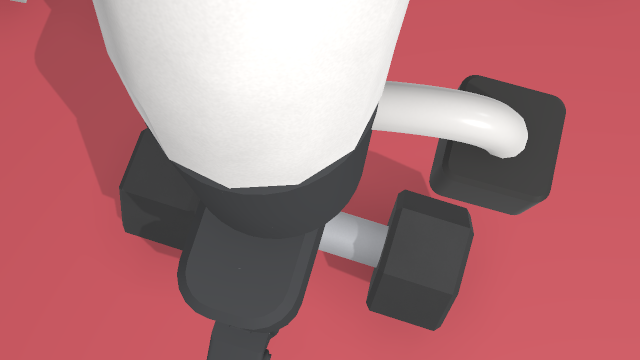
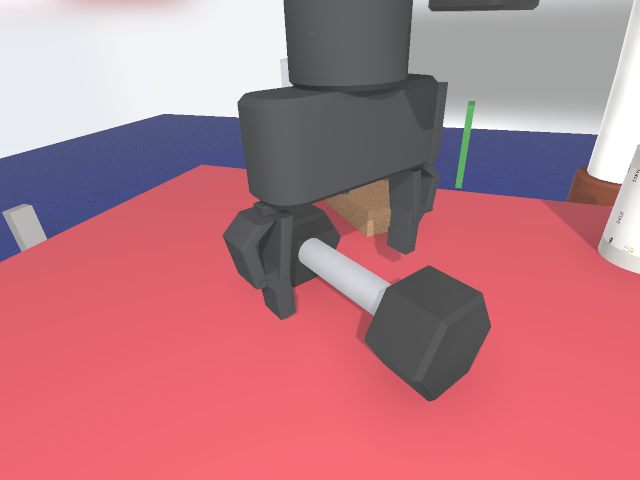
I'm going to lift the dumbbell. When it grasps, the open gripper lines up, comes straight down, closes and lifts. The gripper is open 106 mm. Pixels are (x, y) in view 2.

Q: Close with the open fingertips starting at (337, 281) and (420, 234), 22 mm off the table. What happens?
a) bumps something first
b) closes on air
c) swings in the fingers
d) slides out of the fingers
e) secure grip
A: a
